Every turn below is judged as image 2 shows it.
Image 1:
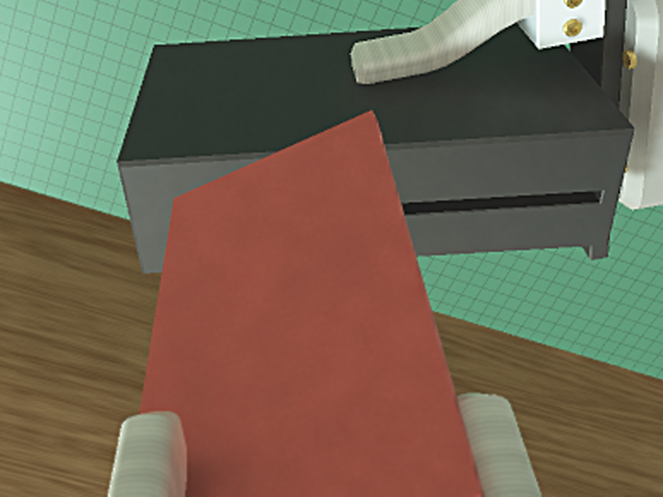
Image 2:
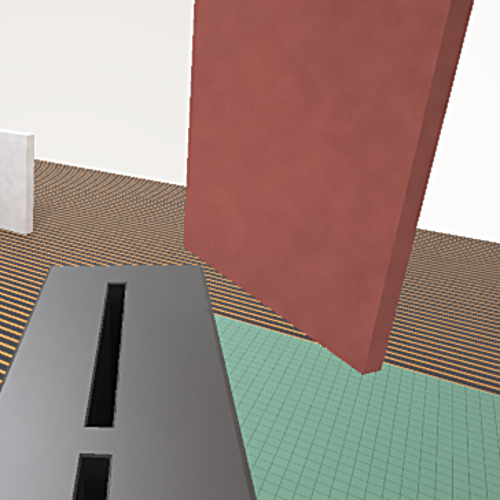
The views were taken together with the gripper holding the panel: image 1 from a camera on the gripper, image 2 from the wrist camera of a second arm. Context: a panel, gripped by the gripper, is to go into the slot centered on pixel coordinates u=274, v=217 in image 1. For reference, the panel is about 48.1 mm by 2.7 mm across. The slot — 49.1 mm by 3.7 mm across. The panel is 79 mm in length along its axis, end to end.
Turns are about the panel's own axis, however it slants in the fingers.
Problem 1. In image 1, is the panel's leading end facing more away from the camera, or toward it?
Away
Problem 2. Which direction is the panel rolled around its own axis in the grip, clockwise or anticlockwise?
Anticlockwise
